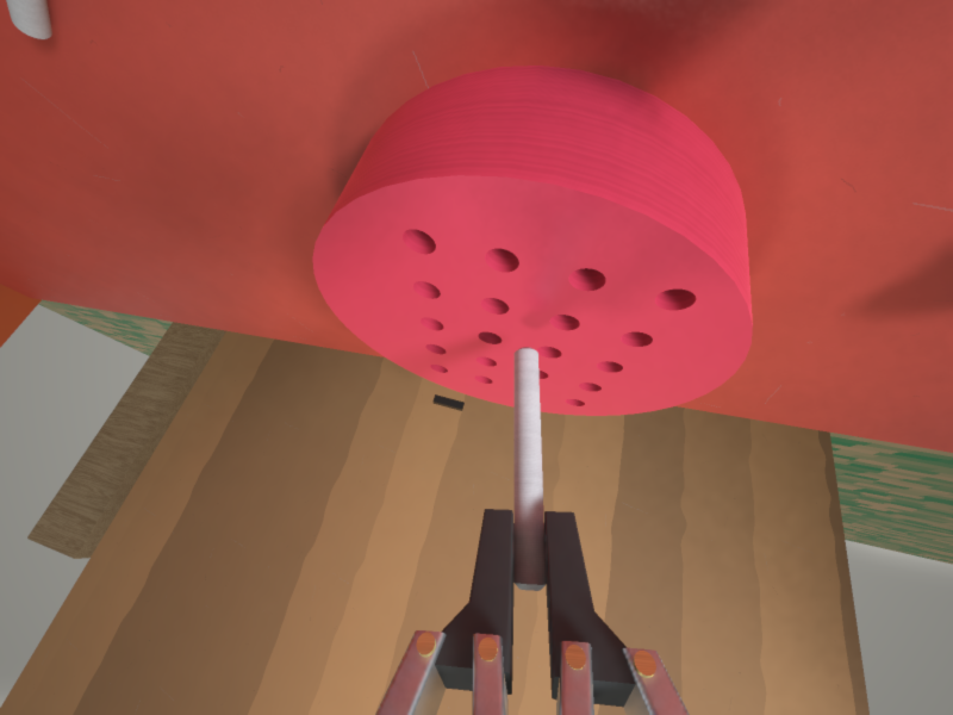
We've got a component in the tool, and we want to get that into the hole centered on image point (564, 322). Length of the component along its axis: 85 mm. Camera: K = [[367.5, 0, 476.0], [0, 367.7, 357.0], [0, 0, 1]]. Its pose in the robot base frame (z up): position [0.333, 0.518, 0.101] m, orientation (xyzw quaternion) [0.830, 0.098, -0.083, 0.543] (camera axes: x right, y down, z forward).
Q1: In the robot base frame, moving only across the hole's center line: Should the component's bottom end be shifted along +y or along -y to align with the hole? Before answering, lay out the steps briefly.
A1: Move right ≈ 13.3 mm, along [0.99, 0.15, 0.00]
Move to the far side ≈ -7.9 mm, along [0.15, -0.99, 0.00]
y: 13.3 × 0.15 + -7.9 × -0.99 = 9.8 mm
So: +y

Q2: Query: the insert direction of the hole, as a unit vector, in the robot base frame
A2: [0.00, 0.00, -1.00]

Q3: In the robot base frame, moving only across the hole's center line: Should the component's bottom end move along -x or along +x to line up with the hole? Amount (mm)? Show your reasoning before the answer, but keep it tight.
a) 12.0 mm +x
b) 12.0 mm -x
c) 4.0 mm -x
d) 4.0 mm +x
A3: Move right ≈ 13.3 mm, along [0.99, 0.15, 0.00]
Move to the far side ≈ -7.9 mm, along [0.15, -0.99, 0.00]
x: 13.3 × 0.99 + -7.9 × 0.15 = 12.0 mm
So: a

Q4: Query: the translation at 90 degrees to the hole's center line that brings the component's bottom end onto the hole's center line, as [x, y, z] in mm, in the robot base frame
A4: [12.0, 9.8, 0.0]

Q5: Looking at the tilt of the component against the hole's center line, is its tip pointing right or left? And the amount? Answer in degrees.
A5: left, 12 deg

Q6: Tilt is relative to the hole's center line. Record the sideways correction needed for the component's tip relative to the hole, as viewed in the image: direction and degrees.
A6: Right, 12°

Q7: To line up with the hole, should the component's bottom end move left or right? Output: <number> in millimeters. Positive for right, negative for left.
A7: 13.3

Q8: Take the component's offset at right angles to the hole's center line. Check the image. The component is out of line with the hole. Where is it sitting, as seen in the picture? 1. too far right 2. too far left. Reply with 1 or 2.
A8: 2

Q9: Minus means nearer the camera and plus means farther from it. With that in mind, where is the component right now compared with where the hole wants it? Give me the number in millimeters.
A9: +7.9 mm

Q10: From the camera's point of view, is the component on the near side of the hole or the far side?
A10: The far side.

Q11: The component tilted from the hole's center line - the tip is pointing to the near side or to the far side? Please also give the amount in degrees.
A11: far side, 3 deg

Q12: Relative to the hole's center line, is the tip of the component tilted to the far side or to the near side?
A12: far side

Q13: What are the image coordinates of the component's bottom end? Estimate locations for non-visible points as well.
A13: (525, 350)

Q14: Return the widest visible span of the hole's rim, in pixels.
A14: 30 px

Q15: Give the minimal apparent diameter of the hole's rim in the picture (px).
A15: 15 px

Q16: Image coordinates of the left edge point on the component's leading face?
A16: (517, 350)

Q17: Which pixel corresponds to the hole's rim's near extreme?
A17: (566, 315)

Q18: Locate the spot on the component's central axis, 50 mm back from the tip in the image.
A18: (528, 473)

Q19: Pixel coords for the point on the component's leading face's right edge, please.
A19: (533, 350)

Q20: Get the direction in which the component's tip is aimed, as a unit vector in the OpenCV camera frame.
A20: [0.05, -0.88, 0.46]

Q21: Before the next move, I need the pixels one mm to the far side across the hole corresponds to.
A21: 1.3

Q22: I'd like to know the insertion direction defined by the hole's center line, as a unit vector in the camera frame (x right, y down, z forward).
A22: [0.24, -0.88, 0.40]

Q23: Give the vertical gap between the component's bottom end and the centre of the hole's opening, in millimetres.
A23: 11.8 mm

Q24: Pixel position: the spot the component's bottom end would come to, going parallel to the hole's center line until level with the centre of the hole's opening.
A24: (531, 326)

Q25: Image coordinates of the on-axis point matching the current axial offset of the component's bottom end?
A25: (560, 348)

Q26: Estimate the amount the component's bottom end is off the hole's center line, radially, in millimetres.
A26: 15.5 mm

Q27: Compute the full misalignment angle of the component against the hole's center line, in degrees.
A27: 12 deg
